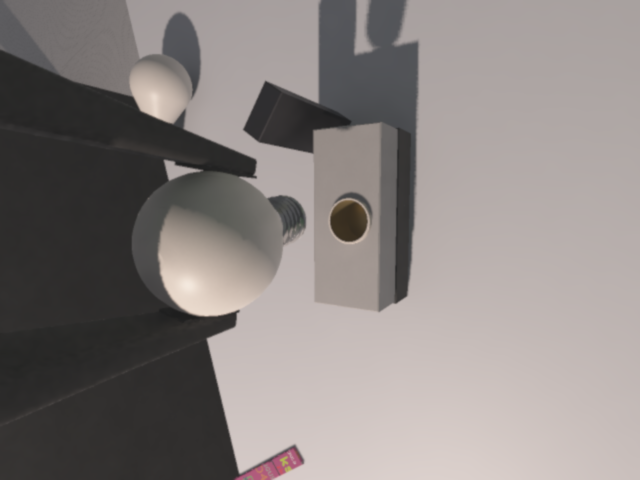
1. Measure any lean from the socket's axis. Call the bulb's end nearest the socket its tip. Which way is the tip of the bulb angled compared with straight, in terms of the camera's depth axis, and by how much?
Away from the camera, 5.2°

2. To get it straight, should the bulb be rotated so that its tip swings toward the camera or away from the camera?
Toward the camera

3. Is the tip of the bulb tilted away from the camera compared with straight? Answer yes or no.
yes

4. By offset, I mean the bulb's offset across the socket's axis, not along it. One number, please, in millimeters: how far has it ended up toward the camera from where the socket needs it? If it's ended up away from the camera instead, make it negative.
-9.3 mm

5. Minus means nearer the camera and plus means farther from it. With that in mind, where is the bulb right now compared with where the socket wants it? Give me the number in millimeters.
+9.3 mm

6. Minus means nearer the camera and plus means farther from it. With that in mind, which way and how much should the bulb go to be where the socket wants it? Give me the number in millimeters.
-9.3 mm

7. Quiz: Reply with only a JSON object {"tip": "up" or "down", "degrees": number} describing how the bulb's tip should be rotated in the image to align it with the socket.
{"tip": "down", "degrees": 7.5}

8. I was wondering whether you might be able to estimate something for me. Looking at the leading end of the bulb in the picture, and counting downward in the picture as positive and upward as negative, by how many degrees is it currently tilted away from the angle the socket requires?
-7.5°

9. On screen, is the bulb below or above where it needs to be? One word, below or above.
above
